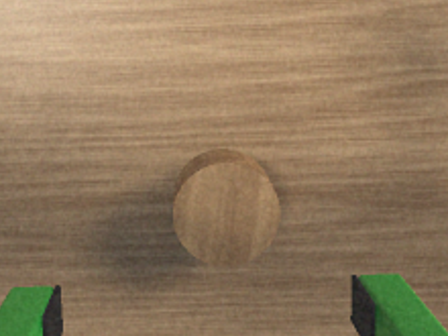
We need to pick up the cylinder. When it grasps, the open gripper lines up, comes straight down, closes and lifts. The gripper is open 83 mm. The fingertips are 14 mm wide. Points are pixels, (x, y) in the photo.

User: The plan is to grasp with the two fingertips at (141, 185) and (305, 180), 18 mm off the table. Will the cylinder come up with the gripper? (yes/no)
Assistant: yes
